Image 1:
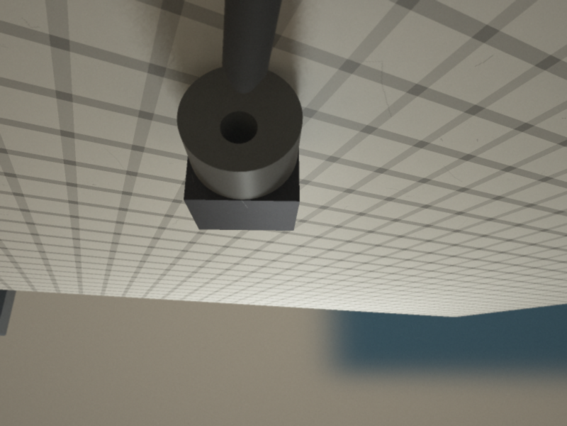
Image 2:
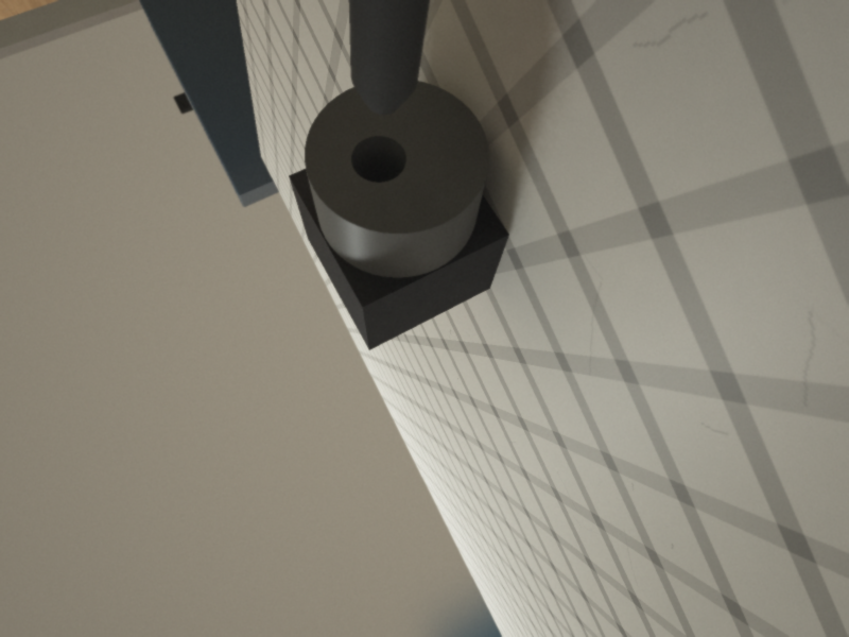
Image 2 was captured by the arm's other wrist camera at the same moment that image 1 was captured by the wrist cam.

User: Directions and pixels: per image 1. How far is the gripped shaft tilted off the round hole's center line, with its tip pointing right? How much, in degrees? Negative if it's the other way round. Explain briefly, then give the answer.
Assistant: Tip at (242, 83)
30 mm back along its center line: (251, 13)
If it were straight, that would be at (236, 12)
The difference has a component of 14.6 px right
At about 3.62 px/mm, that's 14.6 / 3.62 = 4.0 mm
Its rear end leans asin(4.0 / 30) = 8° that way, so its tip points left
=> -8

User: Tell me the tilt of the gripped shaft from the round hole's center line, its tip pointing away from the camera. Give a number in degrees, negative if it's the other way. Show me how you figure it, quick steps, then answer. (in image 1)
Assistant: If it were straight, the gripped shaft would be seen about 39° from end-on
It's seen about 38° from end-on
Its rear end leans 39 - 38 = 1° closer to the camera, so its tip points farther from the camera
=> +1
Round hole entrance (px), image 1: (238, 127)
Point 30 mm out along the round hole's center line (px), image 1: (233, 78)
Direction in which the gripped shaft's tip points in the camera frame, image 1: [-0.17, 0.34, 0.92]
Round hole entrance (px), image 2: (378, 158)
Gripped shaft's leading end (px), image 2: (383, 99)
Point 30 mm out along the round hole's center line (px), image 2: (374, 81)
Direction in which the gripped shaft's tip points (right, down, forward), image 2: [-0.10, 0.23, 0.97]
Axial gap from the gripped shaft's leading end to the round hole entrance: 27.2 mm
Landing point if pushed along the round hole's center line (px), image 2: (385, 166)
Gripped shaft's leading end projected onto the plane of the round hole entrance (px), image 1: (246, 126)

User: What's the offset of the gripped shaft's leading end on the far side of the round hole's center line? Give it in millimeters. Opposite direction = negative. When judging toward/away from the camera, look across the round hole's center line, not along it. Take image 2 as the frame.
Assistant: -2.6

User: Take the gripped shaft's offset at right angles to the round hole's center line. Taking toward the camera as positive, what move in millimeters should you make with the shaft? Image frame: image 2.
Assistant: -2.6 mm
